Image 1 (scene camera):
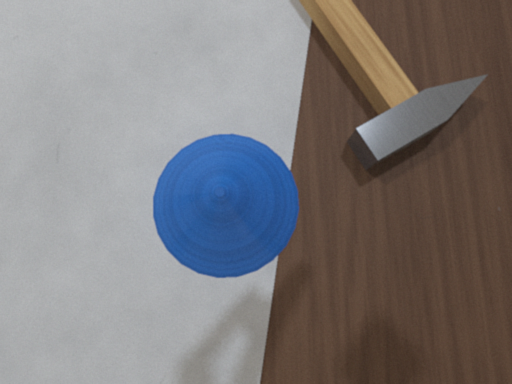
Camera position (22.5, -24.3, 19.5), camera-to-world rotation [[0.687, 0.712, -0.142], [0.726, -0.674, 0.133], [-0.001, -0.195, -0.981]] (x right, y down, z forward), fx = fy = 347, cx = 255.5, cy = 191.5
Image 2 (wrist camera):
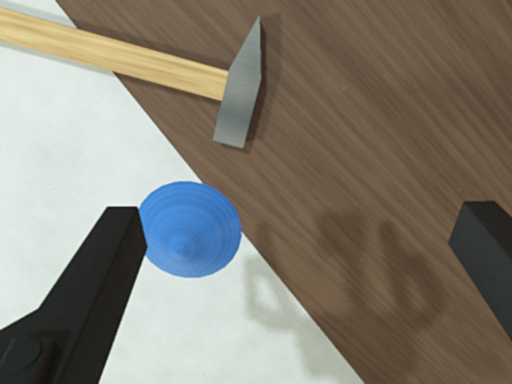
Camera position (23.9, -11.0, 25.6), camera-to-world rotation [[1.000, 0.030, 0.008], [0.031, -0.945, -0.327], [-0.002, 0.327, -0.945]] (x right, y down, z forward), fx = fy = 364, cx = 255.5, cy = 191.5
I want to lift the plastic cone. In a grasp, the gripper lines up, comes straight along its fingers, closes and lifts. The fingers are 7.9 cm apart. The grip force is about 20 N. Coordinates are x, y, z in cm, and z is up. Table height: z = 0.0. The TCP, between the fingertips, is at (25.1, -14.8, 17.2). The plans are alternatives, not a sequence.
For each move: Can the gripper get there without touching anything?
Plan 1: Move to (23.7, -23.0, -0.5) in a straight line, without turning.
No
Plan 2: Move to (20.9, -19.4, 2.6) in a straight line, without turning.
Yes
